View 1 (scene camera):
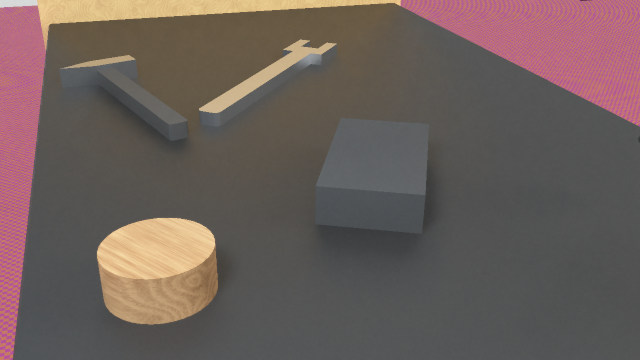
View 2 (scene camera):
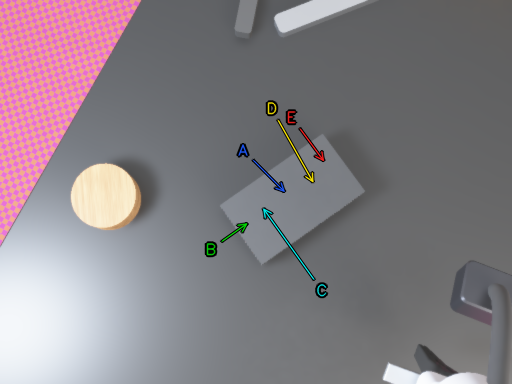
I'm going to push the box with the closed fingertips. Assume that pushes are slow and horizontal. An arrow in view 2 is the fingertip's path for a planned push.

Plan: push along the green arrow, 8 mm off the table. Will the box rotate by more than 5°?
No

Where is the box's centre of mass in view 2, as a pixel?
(291, 200)
